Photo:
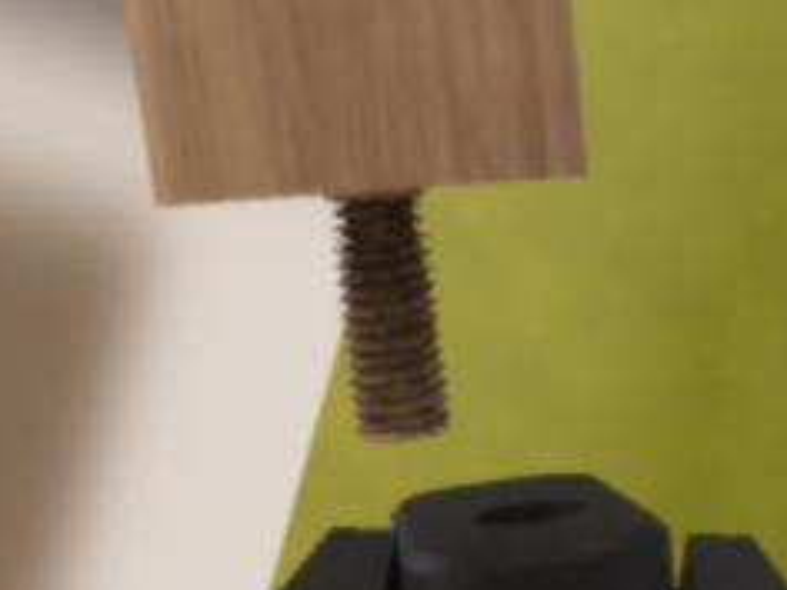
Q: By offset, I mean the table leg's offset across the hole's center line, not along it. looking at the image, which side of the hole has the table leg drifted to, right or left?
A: left
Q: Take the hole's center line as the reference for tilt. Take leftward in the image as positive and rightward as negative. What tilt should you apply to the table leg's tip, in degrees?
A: -2°
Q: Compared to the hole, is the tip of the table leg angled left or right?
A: Left.
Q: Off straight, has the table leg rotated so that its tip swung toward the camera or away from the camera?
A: Away from the camera
